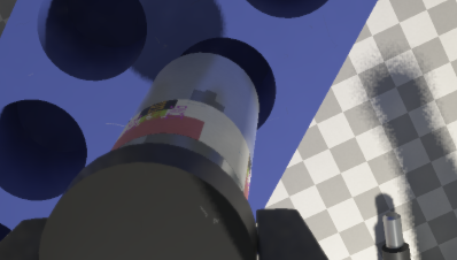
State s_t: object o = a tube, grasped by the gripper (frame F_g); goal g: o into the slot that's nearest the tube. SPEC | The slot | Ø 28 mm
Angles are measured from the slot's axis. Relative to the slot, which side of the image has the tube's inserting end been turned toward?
Right
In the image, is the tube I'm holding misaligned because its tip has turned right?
Yes
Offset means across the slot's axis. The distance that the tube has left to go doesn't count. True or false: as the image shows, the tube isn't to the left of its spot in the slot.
False
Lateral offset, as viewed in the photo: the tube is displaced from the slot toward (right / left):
Left
